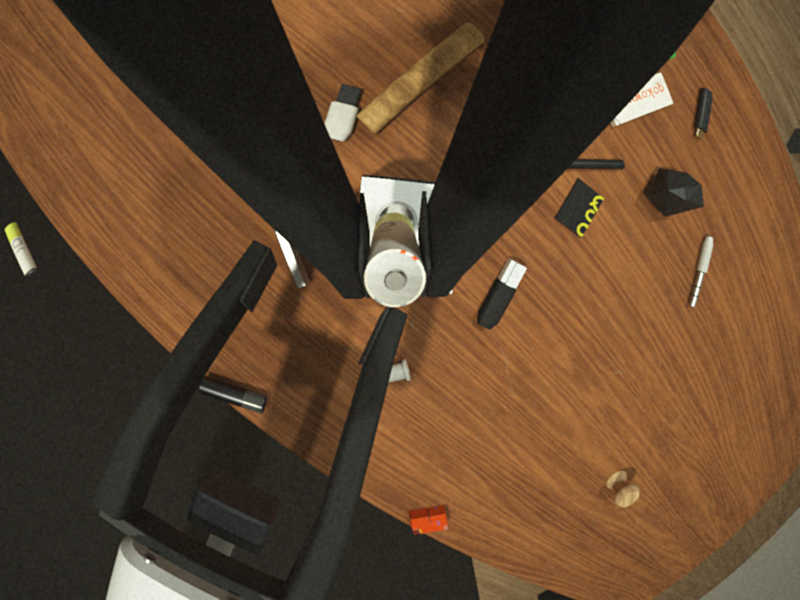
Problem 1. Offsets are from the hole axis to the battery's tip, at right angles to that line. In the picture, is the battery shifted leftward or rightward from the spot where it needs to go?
It's shifted leftward.
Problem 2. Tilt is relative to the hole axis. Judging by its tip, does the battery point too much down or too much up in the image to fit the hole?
up
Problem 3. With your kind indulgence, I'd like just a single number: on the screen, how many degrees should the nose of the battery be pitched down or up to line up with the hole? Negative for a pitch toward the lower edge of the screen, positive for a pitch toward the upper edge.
-6°
